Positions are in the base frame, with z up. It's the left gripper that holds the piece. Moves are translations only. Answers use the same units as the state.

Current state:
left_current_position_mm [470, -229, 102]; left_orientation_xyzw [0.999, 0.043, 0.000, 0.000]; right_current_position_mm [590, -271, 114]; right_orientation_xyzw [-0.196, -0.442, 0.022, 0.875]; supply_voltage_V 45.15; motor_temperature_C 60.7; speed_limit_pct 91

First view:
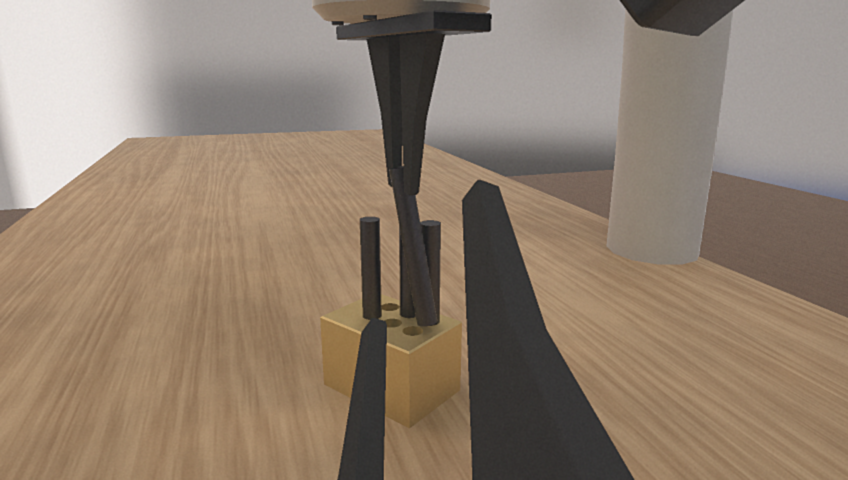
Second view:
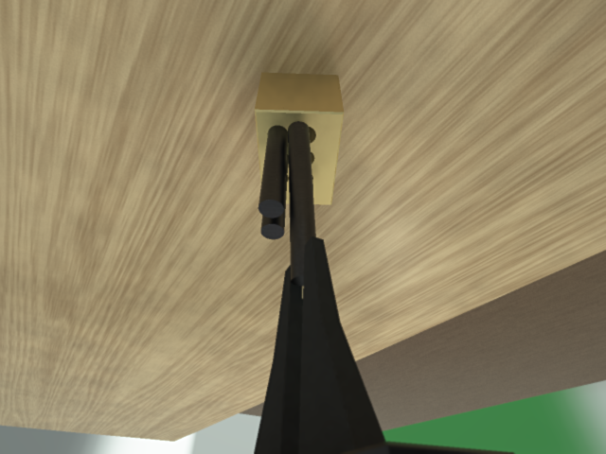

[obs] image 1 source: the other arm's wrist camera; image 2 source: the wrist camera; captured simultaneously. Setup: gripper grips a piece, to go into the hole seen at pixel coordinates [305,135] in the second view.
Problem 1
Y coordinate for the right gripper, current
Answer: -271 mm
